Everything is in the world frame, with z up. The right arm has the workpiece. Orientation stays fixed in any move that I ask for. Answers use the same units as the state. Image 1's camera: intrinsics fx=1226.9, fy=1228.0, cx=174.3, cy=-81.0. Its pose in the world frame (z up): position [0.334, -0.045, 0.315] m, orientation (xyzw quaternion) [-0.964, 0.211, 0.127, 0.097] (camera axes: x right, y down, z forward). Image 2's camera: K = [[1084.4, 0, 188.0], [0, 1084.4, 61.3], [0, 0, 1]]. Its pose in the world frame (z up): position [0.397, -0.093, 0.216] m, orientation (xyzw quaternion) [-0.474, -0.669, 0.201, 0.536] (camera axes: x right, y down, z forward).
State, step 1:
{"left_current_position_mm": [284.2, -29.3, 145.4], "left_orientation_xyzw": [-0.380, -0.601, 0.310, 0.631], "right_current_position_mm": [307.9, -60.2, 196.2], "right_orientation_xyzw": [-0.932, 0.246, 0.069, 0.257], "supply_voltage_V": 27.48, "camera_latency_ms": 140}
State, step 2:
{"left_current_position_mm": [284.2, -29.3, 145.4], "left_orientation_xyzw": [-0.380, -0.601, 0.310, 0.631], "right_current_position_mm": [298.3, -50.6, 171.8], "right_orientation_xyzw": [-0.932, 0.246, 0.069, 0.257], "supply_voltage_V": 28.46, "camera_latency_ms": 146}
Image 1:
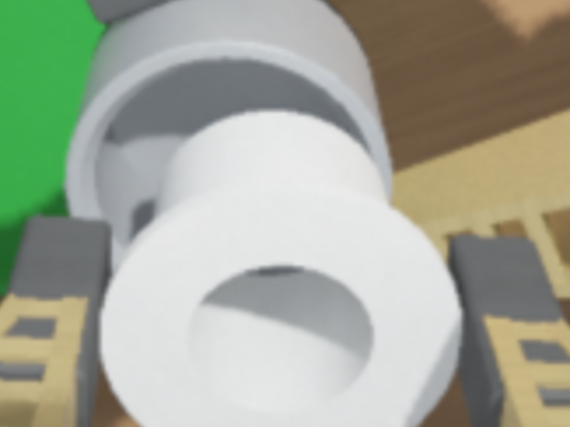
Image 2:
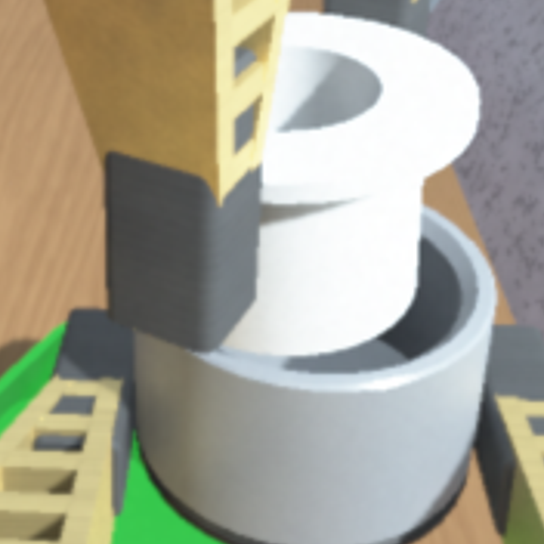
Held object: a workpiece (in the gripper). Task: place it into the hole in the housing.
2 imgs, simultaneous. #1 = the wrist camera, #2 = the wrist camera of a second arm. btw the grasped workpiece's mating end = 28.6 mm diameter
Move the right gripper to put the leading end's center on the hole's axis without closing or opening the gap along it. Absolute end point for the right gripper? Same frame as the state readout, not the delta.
[294.4, -47.3, 173.8]
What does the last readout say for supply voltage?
28.46 V
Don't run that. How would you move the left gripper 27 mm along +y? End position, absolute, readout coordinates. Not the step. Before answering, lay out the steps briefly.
Now at [284.2, -29.3, 145.4]
Move by [0.0, 27.0, 0.0]
x: 284.2 + 0.0 = 284.2
y: -29.3 + 27.0 = -2.3
z: 145.4 + 0.0 = 145.4
Final answer: [284.2, -2.3, 145.4]
